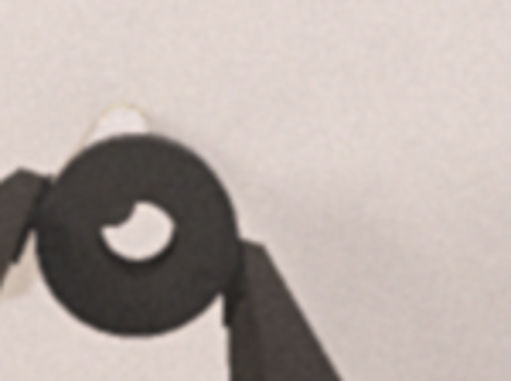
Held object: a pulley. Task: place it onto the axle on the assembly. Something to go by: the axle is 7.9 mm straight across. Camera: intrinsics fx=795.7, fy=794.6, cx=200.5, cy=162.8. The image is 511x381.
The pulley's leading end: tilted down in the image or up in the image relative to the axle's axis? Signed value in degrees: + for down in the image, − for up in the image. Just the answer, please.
0
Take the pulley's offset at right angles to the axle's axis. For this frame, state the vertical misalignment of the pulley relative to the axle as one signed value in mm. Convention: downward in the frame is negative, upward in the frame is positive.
-3.4 mm
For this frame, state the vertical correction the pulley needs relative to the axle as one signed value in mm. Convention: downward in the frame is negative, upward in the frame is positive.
+3.4 mm
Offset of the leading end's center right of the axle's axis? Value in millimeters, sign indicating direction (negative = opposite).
4.0
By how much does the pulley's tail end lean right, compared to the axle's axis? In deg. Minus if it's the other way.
0
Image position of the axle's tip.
[110, 202]
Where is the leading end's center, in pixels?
[137, 224]
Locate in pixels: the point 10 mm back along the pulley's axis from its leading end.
[137, 239]
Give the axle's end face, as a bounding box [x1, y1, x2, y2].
[84, 177, 136, 228]
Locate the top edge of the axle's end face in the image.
[110, 176]
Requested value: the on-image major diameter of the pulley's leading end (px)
188 px
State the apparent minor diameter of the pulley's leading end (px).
182 px
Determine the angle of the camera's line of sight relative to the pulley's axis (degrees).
12 degrees
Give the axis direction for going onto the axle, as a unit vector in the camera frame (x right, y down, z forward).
[-0.08, -0.13, 0.99]
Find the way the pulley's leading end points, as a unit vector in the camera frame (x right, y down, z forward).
[-0.08, -0.13, 0.99]
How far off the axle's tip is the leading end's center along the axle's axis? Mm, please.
Unclear when looking along the axis: roughly 0 to 4 mm. A side view would settle it.
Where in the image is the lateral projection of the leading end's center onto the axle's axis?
[110, 203]
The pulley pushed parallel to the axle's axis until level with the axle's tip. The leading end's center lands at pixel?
[137, 224]
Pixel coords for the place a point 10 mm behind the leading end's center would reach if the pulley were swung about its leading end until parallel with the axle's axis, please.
[137, 239]
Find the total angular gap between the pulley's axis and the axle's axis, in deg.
0 degrees
